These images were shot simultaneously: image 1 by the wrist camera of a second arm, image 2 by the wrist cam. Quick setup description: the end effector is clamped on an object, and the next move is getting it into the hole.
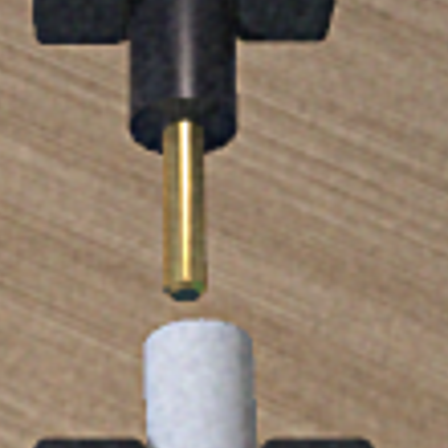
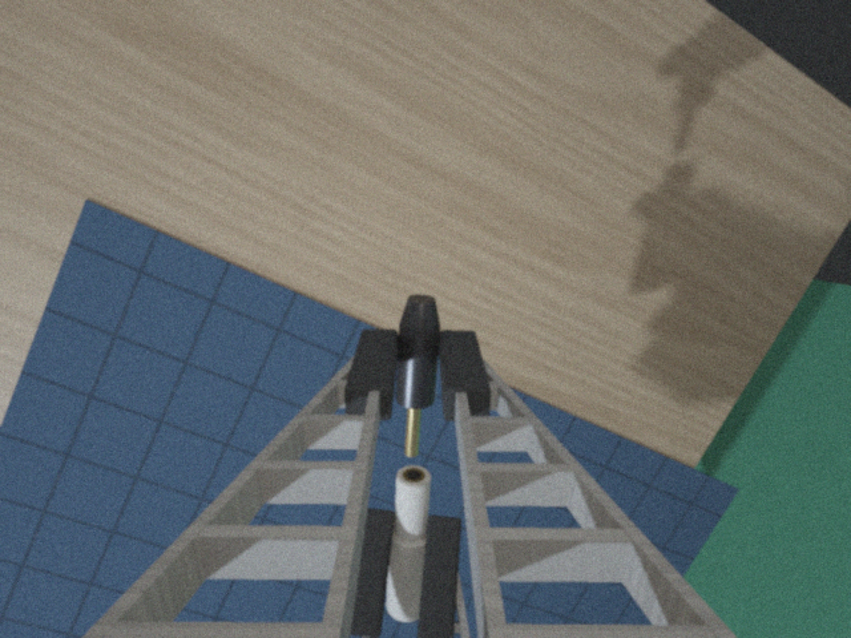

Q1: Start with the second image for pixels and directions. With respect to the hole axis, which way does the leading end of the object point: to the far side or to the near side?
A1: Far side

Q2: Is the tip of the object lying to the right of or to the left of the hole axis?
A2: Left

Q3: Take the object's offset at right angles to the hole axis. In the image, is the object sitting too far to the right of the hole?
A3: No

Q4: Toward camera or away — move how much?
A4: 2 mm toward the camera.
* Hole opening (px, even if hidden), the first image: (198, 341)
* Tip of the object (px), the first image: (185, 295)
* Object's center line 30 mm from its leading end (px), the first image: (182, 25)
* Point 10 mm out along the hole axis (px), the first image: (195, 244)
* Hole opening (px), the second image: (413, 475)
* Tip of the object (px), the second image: (411, 454)
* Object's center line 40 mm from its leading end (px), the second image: (420, 322)
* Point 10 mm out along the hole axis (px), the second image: (415, 444)
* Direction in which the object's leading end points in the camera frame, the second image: [-0.07, 0.93, 0.37]
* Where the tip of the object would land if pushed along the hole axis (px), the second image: (410, 471)
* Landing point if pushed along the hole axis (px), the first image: (187, 350)
